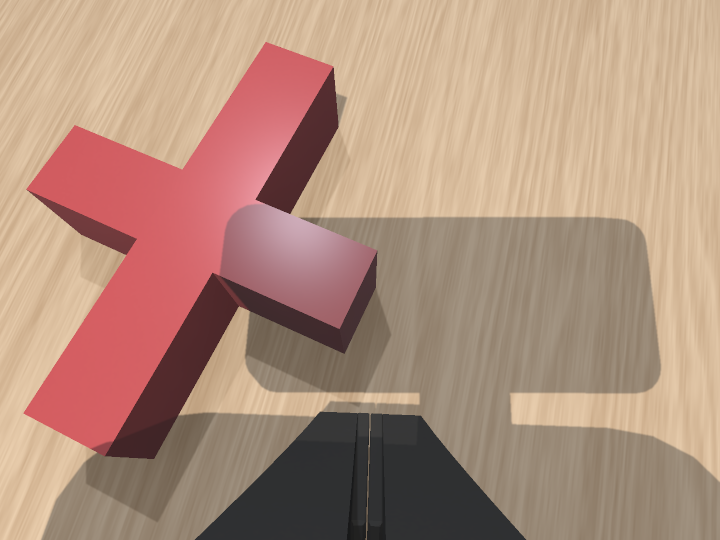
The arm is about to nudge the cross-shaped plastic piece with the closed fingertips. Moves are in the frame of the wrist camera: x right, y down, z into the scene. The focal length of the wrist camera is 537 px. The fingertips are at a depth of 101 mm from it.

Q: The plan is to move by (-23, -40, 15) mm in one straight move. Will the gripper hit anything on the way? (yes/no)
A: yes

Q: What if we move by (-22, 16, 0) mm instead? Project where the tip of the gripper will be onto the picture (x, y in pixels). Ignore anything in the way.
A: (253, 510)

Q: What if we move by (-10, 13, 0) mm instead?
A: (314, 498)
